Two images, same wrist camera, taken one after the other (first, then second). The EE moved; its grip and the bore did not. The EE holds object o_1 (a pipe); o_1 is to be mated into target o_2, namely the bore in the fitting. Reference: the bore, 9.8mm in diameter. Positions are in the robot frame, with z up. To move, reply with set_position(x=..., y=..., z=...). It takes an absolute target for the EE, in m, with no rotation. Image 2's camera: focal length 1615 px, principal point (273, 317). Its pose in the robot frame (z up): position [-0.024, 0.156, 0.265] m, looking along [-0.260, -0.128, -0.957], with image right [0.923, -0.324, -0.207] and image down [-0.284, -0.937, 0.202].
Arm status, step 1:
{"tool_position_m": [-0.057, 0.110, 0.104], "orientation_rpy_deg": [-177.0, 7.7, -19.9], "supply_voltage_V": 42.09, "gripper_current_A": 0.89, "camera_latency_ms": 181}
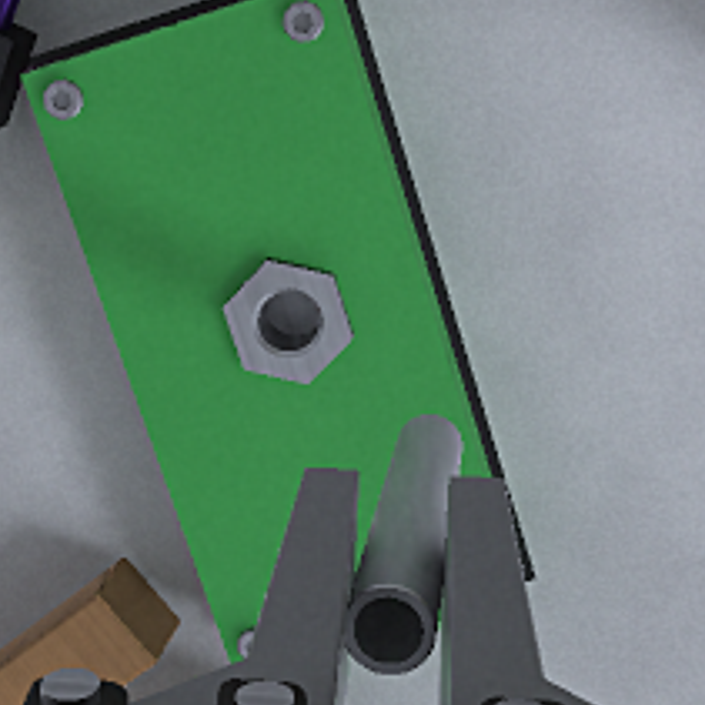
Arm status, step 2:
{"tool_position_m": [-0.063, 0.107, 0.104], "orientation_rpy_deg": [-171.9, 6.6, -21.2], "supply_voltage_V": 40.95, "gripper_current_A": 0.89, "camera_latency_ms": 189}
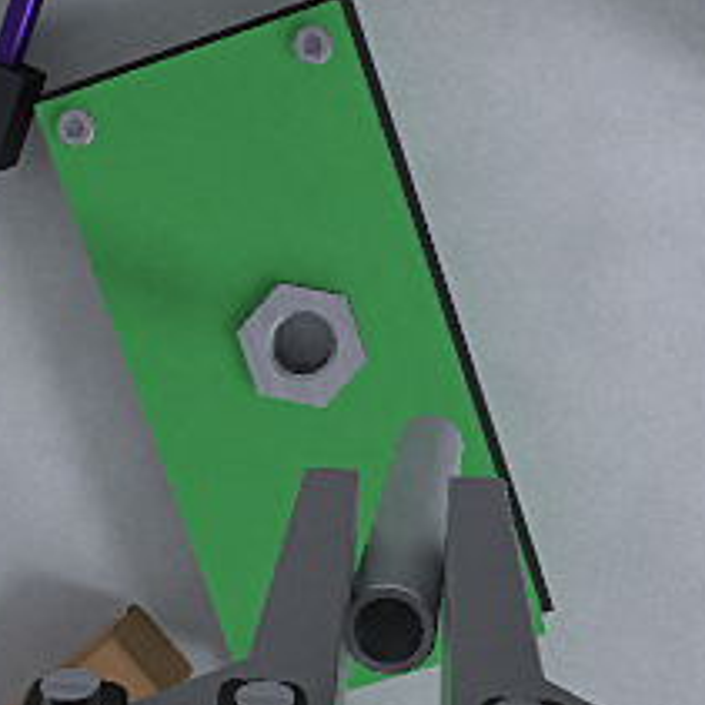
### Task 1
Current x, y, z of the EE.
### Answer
[-0.063, 0.107, 0.104]
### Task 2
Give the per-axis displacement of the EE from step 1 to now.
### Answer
[-0.006, -0.003, 0.000]
